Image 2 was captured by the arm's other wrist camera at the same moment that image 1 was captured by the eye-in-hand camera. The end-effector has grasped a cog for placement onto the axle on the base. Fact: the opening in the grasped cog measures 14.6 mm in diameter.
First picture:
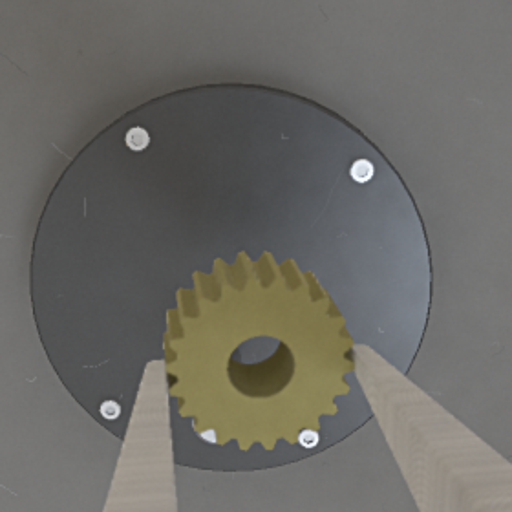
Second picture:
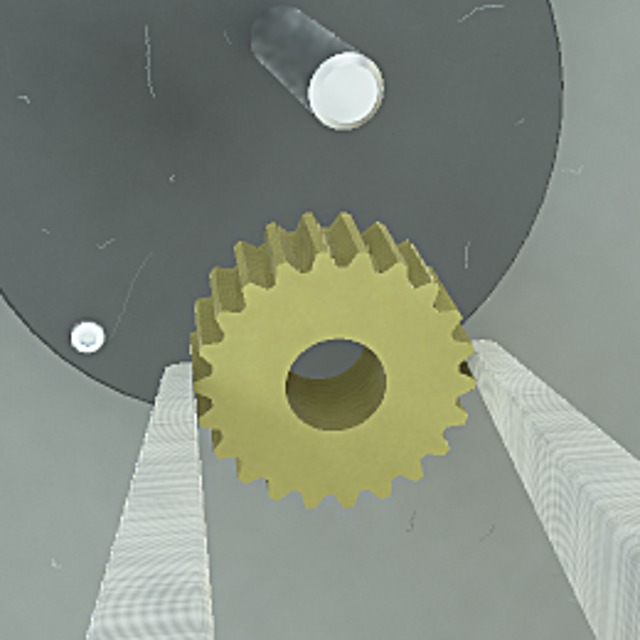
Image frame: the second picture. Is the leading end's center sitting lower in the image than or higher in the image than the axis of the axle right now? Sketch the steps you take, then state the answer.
Leading end at (320, 336), axle at (348, 93)
Gap along the axis ≈ 18.9 mm
Pushed straight on, it lands at (292, 292)
Its miss has a component of 195.6 px down in the image
Scale that way ≈ 5.83 px/mm
Offset = 195.6 / 5.83 = 33.6 mm
Final answer: lower
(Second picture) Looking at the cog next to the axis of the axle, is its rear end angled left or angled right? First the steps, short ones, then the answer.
Leading end at (320, 336)
10 mm back along its center line: (328, 362)
If it were straight, that would be at (336, 363)
The difference has a component of 8.3 px left
At about 6.51 px/mm, that's 8.3 / 6.51 = 1.3 mm
Its rear end leans asin(1.3 / 10) = 7° that way, so its leading end points right
Final answer: left
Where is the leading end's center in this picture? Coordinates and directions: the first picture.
(250, 335)
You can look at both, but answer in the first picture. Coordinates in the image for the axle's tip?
(215, 426)
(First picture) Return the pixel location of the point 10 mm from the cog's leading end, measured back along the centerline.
(256, 352)
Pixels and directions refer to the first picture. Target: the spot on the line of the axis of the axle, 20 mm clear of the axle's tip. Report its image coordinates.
(212, 463)
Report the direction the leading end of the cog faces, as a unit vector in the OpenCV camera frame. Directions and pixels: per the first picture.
[-0.07, -0.39, 0.92]
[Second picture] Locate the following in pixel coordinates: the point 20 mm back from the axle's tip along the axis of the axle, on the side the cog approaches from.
(385, 124)
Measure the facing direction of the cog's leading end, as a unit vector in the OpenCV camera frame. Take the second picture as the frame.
[-0.07, -0.39, 0.92]
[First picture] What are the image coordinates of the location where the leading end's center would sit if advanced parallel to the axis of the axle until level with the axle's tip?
(250, 308)
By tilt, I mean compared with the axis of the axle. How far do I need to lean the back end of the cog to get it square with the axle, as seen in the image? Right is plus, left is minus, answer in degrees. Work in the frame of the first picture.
-7°
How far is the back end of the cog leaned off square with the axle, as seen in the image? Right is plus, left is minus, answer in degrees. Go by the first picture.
7°
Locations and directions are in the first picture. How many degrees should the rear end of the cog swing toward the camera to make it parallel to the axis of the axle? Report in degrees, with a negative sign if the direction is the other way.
1
